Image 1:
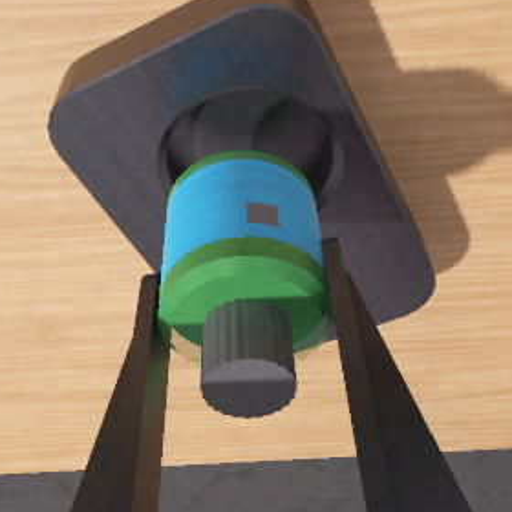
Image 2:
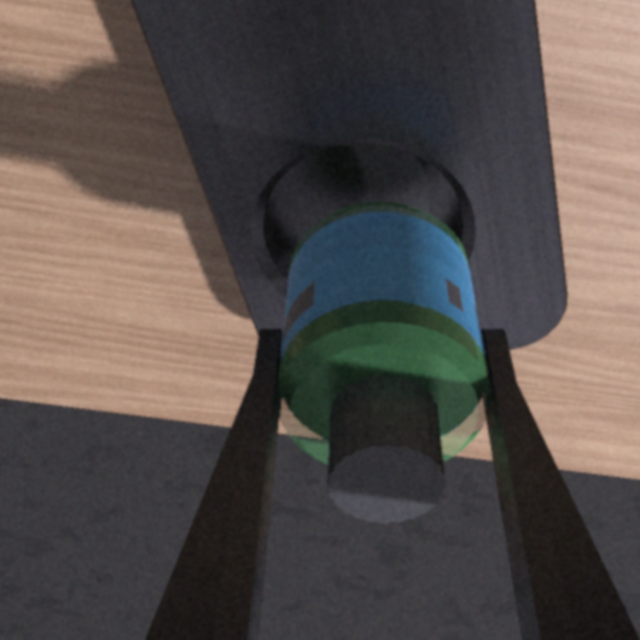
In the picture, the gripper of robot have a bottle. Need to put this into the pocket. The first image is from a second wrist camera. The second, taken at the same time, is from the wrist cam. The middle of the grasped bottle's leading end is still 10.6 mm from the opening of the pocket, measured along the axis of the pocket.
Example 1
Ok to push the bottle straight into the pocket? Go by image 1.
Yes. It's lined up and straight, so slide it straight in.
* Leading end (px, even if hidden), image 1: (241, 203)
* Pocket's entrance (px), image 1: (250, 167)
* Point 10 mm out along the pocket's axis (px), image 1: (251, 196)
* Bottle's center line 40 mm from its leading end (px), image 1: (247, 363)
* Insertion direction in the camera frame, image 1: [-0.01, -0.59, 0.81]
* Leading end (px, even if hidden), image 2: (378, 269)
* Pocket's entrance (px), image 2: (363, 237)
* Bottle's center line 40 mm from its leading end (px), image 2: (385, 454)
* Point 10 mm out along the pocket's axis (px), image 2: (363, 270)
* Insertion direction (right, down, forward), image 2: [0.00, -0.55, 0.83]
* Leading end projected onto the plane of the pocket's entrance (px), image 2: (377, 233)
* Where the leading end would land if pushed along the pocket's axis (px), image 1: (239, 172)
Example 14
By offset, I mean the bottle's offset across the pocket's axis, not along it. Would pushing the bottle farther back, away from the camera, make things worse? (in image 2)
No
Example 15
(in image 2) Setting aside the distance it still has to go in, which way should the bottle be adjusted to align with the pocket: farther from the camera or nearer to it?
Farther
